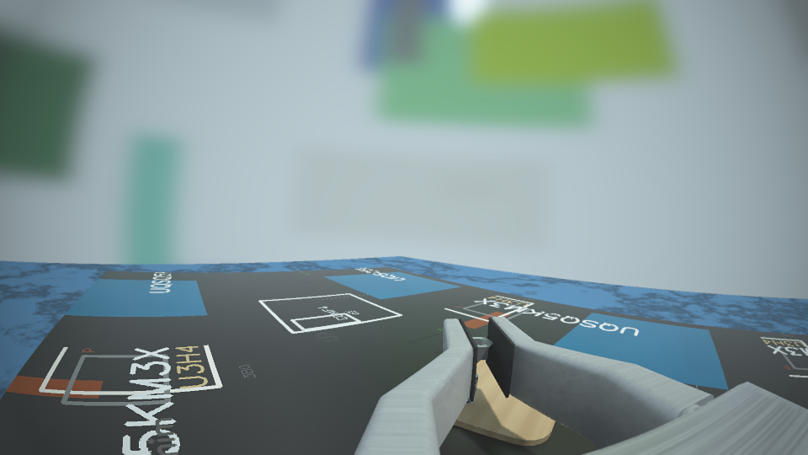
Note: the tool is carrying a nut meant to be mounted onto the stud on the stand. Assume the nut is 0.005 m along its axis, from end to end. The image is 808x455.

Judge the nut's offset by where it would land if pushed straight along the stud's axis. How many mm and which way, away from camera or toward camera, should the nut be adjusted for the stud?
2 mm away from the camera.
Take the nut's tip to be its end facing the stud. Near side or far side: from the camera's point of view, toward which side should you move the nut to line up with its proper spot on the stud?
Far side
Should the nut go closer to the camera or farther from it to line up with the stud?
Farther
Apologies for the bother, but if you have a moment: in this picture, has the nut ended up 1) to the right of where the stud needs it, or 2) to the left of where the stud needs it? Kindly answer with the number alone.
1
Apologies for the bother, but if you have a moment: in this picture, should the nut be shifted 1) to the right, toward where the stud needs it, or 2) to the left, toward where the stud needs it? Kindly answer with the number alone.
2
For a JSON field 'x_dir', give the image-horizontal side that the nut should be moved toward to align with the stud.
left
